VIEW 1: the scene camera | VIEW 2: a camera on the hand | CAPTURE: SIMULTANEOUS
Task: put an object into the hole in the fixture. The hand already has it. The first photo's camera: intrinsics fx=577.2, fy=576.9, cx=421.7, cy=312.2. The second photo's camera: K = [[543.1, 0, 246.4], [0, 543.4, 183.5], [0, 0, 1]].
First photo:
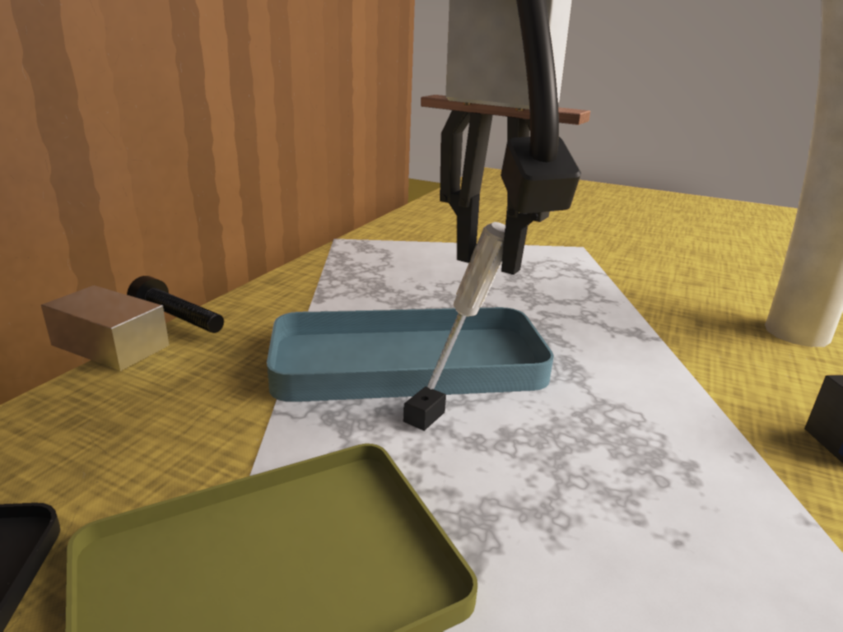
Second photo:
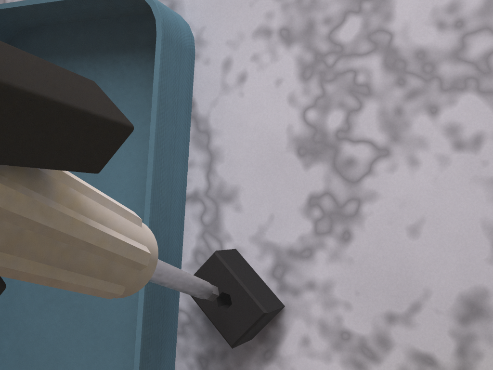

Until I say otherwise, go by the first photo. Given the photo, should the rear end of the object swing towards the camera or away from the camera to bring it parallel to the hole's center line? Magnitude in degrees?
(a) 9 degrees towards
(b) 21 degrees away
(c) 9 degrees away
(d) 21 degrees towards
c
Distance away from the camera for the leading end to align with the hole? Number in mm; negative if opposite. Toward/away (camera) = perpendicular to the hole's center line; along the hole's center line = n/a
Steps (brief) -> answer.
The first photo: leading end at (430, 386), hole at (424, 398)
The second photo: leading end at (211, 293), hole at (224, 301)
Let g be the gap along the axis, d the offset away from the first photo's camera, and s the offset to the right in the first photo
s ≈ 4.1 mm
In the first photo it looks 9.2 mm out along the axis: 0.83 g + 0.56 d = 9.2
In the second photo it looks -3.9 mm across the axis (down is positive): -0.52 d - 0.85 s = -3.9
Solving: g = 10.5 mm, d = 0.8 mm
So: -0.8
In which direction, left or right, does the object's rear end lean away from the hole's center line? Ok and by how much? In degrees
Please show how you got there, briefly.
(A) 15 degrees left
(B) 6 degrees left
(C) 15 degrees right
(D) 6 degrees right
Leading end at (430, 386)
50 mm back along its center line: (451, 339)
If it were straight, that would be at (434, 330)
The difference has a component of 17.8 px right
At about 1.34 px/mm, that's 17.8 / 1.34 = 13.3 mm
Its rear end leans asin(13.3 / 50) = 15° that way, so its leading end points left
So: C
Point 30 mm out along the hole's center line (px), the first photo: (426, 365)
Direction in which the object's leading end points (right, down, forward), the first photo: [-0.30, 0.78, 0.55]
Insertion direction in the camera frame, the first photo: [-0.04, 0.90, 0.43]
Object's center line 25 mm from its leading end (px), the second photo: (191, 285)
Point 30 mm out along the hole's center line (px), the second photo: (182, 312)
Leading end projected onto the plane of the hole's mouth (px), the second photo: (225, 289)
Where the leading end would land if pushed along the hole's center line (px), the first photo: (430, 398)
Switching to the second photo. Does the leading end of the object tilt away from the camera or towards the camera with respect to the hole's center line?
Away
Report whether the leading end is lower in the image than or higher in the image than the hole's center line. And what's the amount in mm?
3.9 mm higher
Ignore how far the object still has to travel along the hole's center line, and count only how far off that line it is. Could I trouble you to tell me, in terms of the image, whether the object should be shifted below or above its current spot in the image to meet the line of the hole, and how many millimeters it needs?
Below, 3.9 mm
